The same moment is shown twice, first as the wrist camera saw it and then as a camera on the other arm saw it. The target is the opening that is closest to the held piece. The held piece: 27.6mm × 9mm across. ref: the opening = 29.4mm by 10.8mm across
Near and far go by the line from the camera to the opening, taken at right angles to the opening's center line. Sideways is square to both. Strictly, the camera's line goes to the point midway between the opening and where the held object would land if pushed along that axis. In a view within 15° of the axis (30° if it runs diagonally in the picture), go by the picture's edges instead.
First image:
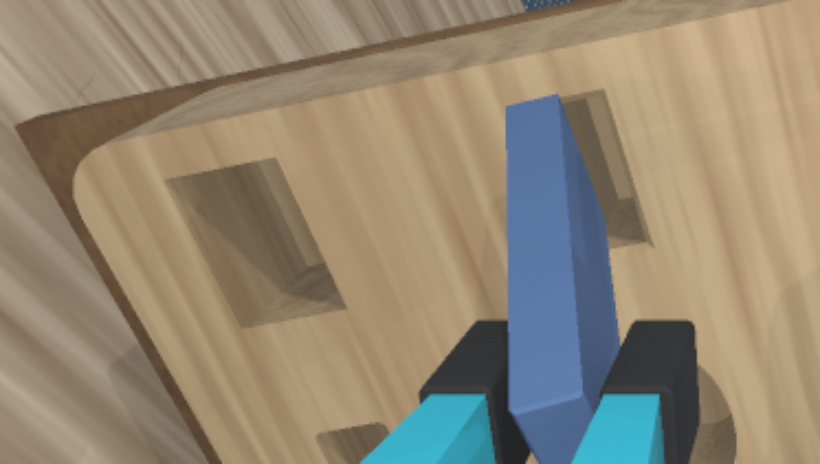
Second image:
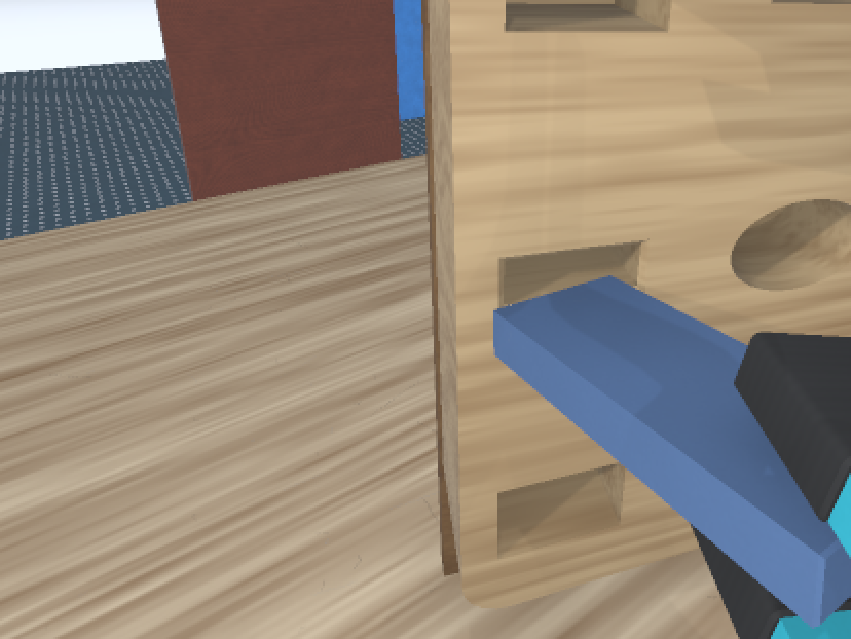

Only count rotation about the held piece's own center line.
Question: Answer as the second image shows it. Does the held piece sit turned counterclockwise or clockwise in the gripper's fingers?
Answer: counterclockwise
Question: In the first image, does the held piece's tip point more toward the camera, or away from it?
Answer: away
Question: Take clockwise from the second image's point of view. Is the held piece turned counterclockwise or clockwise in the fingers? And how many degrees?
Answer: 7.4° counterclockwise
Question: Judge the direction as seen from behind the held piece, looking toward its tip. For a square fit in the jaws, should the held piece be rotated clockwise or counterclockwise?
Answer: clockwise
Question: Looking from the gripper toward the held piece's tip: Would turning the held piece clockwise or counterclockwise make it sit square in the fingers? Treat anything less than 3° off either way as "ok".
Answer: clockwise
